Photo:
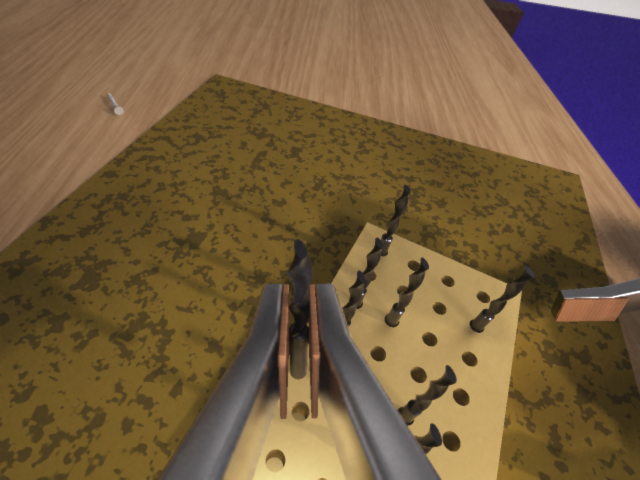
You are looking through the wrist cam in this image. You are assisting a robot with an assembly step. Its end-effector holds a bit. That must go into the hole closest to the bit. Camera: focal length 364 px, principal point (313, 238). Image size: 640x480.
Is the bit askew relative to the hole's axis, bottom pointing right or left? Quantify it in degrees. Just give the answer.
5 deg right
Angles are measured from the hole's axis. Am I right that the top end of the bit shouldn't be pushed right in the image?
No
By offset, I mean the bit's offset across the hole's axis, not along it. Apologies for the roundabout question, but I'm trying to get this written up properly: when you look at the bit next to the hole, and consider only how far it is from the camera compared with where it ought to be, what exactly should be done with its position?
Move it closer to the camera
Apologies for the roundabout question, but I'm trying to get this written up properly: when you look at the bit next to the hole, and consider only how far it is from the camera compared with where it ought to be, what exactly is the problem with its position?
It's too far from the camera
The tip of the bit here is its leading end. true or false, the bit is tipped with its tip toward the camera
true
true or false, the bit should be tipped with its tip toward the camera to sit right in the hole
false
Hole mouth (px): (300, 411)
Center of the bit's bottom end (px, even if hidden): (298, 371)
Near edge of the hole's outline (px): (298, 420)
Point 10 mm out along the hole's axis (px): (302, 403)
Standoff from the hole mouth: 31.9 mm
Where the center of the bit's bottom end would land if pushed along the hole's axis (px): (292, 400)
